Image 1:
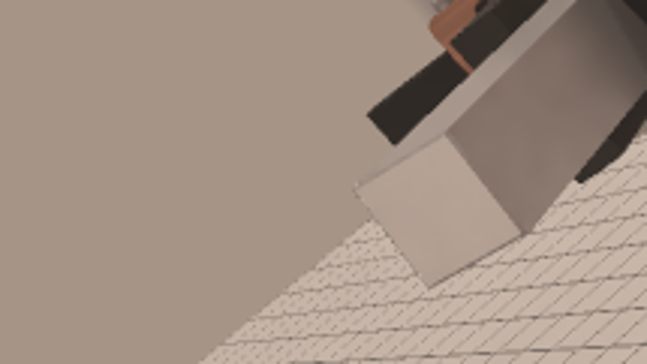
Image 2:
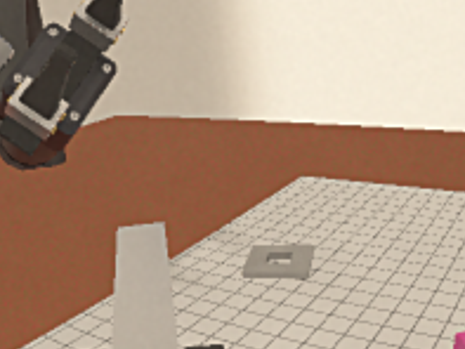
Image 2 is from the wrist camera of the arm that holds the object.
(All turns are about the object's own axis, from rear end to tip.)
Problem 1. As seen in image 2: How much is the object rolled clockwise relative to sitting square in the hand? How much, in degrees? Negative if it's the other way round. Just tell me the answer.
-5

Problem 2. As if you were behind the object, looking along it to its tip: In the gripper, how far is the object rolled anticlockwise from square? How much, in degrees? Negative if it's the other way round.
5

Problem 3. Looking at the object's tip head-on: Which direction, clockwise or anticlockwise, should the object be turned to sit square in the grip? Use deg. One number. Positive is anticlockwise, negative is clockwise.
5
